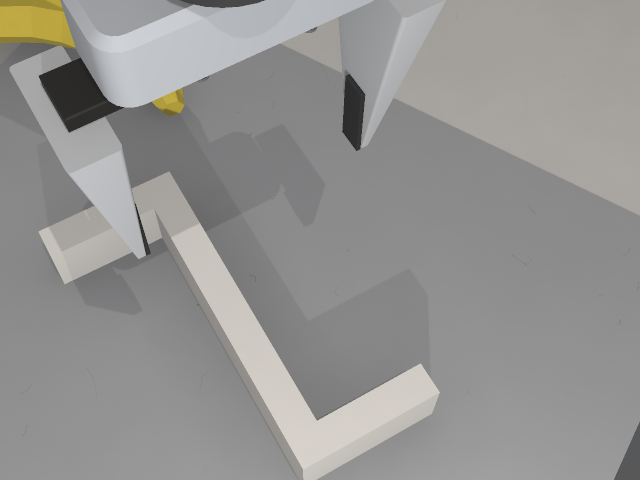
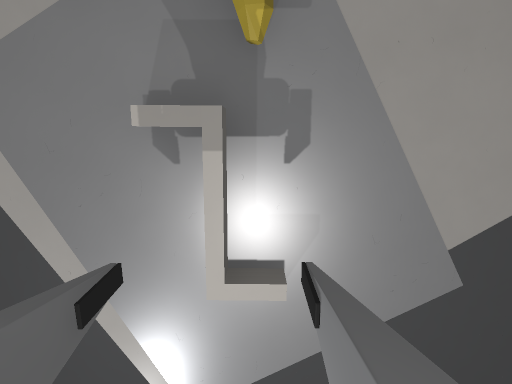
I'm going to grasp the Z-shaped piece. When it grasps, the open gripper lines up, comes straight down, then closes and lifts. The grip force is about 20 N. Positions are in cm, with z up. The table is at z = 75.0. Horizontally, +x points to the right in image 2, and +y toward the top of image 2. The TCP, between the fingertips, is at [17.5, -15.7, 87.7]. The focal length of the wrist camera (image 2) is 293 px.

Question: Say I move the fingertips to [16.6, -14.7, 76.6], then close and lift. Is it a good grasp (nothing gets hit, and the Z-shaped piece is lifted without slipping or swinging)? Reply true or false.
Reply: true

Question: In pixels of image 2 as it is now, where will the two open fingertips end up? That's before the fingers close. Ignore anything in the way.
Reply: [170, 198] and [271, 198]
